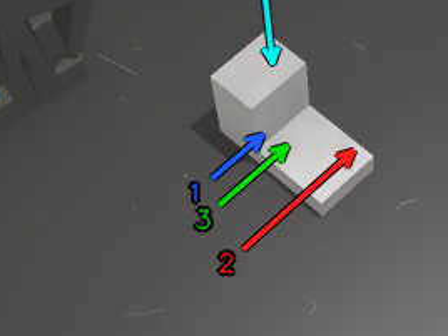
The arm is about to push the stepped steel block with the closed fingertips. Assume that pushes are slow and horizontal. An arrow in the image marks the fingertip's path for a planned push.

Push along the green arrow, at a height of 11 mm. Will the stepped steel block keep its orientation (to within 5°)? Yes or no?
No
